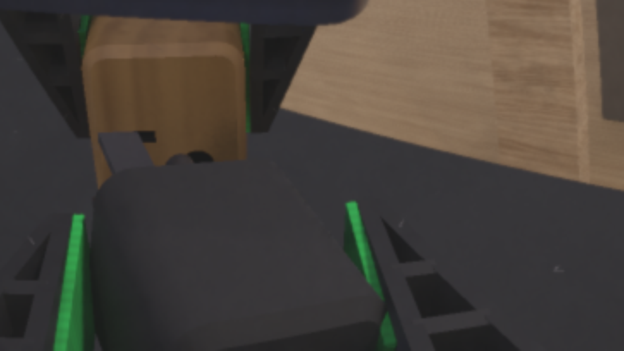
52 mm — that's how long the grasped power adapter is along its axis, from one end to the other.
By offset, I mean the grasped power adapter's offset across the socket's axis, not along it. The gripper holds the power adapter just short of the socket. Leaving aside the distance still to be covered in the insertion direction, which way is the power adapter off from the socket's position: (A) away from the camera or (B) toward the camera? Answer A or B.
B

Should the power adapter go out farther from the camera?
Yes

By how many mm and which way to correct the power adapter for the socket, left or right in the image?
4 mm right

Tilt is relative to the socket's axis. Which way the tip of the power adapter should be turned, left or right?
It should be turned to the right.

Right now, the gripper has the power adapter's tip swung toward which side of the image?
Left

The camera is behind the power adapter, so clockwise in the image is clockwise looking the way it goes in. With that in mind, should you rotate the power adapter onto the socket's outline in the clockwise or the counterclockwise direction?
Rotate it in the counterclockwise direction.

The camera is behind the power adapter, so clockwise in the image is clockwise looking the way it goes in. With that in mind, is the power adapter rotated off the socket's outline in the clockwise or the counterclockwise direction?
It's rotated off in the clockwise direction.

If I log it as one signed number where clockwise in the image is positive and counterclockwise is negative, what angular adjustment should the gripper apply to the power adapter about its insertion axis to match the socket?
-11°

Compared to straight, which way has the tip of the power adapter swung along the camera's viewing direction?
Away from the camera

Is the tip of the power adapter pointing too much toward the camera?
No
